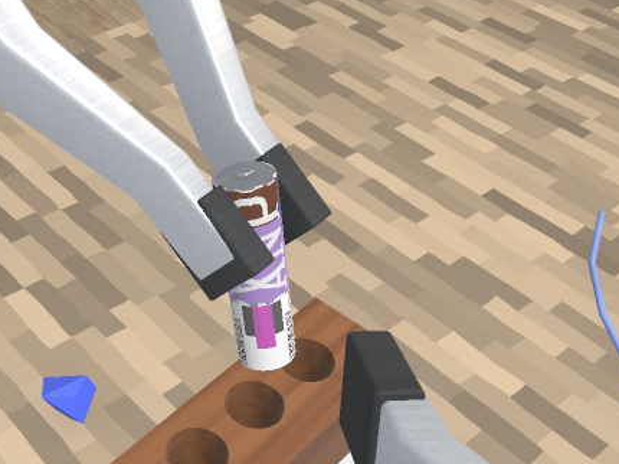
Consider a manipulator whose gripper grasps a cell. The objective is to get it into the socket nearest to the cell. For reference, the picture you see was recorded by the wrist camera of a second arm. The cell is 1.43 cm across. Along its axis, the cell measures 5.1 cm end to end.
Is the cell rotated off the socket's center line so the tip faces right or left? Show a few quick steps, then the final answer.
Tip at [266, 353]
50 mm back along its center line: [243, 174]
If it were straight, that would be at [299, 196]
The difference has a component of 59.9 px left
At about 4.7 px/mm, that's 59.9 / 4.7 = 12.7 mm
Its rear end leans asin(12.7 / 50) = 15° that way, so its tip points right
So: Right

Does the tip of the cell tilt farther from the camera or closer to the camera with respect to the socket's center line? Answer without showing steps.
Closer

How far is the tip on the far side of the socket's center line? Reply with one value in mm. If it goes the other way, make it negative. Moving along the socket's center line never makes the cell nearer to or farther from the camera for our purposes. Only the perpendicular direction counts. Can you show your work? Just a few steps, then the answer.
Tip at [266, 353], socket at [254, 404]
Gap along the axis ≈ 20.1 mm
Pushed straight in, it lands at [256, 403]
Its miss has a component of 1.0 px farther from the camera
Scale that way ≈ 2.93 px/mm
Offset = 1.0 / 2.93 = 0.3 mm
So: 0.3
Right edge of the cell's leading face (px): [295, 354]
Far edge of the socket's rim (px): [259, 381]
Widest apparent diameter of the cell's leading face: 58 px
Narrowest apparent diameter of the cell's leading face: 35 px
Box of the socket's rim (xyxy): [224, 380, 284, 428]
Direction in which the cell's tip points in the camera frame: [0.19, 0.82, 0.54]
